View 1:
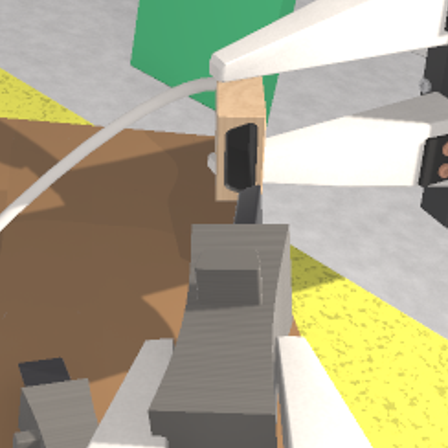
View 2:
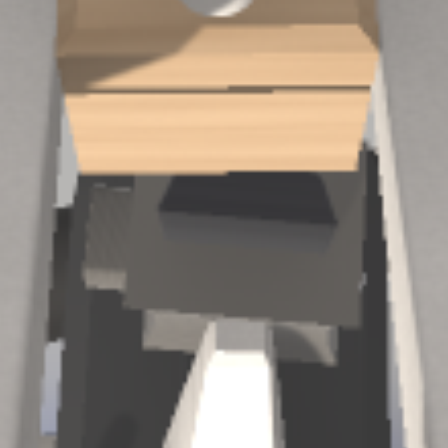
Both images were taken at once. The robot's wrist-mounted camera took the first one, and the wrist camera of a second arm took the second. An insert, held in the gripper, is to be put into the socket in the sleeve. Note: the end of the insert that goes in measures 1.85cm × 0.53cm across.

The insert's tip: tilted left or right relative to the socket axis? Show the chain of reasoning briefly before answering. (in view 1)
Tip at [251, 216]
50 mm back along its center line: [231, 366]
If it were straight, that would be at [262, 366]
The difference has a component of 31.4 px left
At about 5.32 px/mm, that's 31.4 / 5.32 = 5.9 mm
Its tail end leans asin(5.9 / 50) = 7° that way, so its tip points right
So: right
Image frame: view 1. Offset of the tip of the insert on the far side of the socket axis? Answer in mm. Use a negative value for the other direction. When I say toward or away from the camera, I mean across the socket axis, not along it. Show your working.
View 1: tip at [251, 216], socket at [240, 160]
View 2: tip at [248, 192], socket at [217, 109]
Let g be the gap along the axis, d the offset away from view 1's camera, and s the offset to the right in view 1
s ≈ 1.8 mm
In view 1 it looks 13.4 mm out along the axis: 0.51 g + 0.86 d - 0.01 s = 13.4
In view 2 it looks 3.2 mm across the axis (right is positive): 1.0 d - 0.09 s = 3.2
Solving: g = 20.6 mm, d = 3.4 mm
So: 3.4
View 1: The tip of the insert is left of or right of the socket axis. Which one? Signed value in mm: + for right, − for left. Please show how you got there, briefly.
Tip at [251, 216], socket at [240, 160]
Gap along the axis ≈ 20.6 mm
Pushed straight in, it lands at [248, 170]
Its miss has a component of 7.0 px right
Scale that way ≈ 3.93 px/mm
Offset = 7.0 / 3.93 = 1.8 mm
So: 1.8
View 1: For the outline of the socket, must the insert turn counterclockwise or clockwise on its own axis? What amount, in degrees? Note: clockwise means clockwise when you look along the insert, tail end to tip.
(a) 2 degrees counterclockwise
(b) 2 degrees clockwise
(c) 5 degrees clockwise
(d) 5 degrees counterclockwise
c
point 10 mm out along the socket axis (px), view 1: [241, 181]
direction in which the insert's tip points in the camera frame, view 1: [0.11, -0.55, 0.83]
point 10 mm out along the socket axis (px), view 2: [217, 141]
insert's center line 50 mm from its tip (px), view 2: [245, 254]
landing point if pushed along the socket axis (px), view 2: [251, 131]
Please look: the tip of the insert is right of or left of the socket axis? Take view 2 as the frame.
right
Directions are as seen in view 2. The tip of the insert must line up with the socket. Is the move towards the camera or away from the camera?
away
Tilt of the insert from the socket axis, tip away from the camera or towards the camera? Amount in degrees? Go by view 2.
towards, 7 degrees
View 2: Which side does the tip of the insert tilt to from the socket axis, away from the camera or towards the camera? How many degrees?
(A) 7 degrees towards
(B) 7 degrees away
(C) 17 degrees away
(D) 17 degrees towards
A
